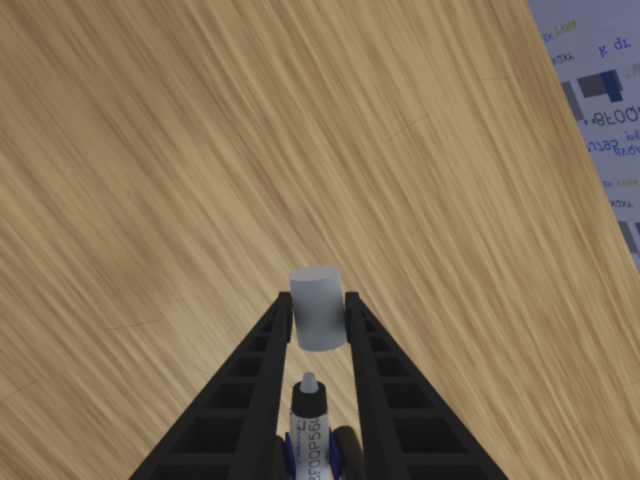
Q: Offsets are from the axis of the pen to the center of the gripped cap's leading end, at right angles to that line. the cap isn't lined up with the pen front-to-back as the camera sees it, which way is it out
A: back, away from the camera
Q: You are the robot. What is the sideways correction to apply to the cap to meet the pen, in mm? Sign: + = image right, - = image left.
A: -5 mm
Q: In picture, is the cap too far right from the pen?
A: Yes
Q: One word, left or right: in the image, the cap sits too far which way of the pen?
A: right
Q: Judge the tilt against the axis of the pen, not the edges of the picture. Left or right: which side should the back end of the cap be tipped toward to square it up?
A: Right
